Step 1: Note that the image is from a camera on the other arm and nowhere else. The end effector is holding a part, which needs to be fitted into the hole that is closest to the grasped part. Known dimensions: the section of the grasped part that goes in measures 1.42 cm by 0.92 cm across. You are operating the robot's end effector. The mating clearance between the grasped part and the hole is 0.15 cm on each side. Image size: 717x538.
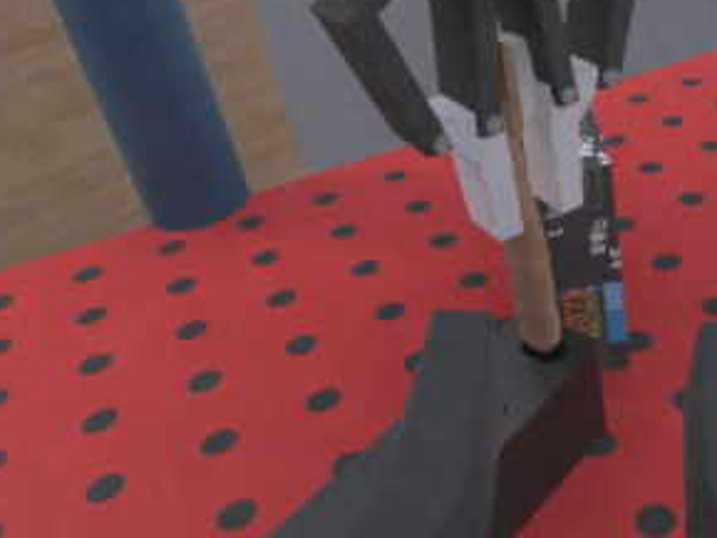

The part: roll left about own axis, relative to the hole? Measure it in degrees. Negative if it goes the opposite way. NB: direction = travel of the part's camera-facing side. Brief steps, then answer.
Across its leading end, its midline runs from (532, 340) to (552, 348)
Matched to the hole, that would run from (532, 340) to (552, 348)
So it's rolled about 0°
Answer: 0

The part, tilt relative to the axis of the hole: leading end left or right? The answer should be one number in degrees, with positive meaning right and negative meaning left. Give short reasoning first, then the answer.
Leading end at (542, 344)
30 mm back along its center line: (529, 270)
If it were straight, that would be at (530, 270)
The difference has a component of 0.7 px left
At about 3.27 px/mm, that's 0.7 / 3.27 = 0.2 mm
Its top leans asin(0.2 / 30) = 0° that way
Answer: 0

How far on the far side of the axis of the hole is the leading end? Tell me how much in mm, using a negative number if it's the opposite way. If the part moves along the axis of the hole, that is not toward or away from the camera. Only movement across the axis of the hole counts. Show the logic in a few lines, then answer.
Leading end at (542, 344), hole at (544, 347)
Gap along the axis ≈ 2.7 mm
Pushed straight in, it lands at (543, 350)
Its miss has a component of 2.7 px to the near side
Scale that way ≈ 1.97 px/mm
Offset = 2.7 / 1.97 = 1.4 mm
Answer: -1.4

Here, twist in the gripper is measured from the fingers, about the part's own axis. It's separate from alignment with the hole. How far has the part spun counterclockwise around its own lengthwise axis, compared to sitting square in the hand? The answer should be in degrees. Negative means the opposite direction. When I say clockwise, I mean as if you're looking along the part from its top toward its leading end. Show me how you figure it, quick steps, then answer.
Across its leading end, its midline runs from (532, 340) to (552, 348)
Square in the fingers, that would run from (535, 338) to (549, 350)
So it's rolled about 19° counterclockwise
Answer: +19

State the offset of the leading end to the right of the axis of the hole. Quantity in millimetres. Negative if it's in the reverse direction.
-0.3
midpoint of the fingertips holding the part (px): (527, 211)
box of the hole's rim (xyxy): [520, 333, 568, 362]
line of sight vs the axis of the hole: 50°
